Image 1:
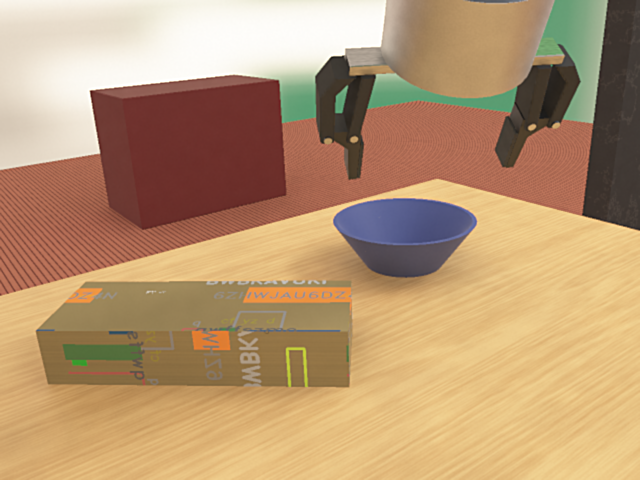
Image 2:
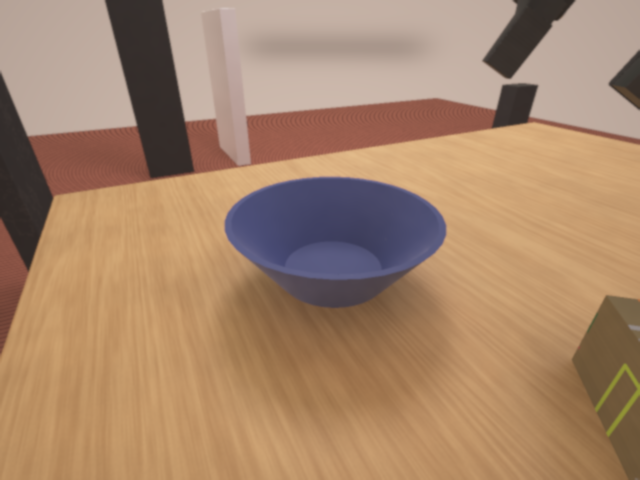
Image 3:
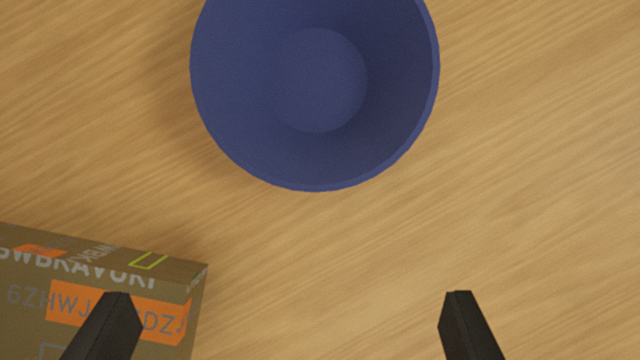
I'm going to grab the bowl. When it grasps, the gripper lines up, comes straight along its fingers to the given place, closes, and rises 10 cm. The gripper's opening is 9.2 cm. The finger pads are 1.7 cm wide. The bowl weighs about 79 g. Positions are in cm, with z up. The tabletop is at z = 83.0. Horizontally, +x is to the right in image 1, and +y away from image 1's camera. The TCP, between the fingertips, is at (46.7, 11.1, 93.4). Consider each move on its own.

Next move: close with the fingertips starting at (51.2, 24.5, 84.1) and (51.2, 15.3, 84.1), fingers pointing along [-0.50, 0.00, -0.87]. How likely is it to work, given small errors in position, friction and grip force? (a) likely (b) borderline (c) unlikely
c

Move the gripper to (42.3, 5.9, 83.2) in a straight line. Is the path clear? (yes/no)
no
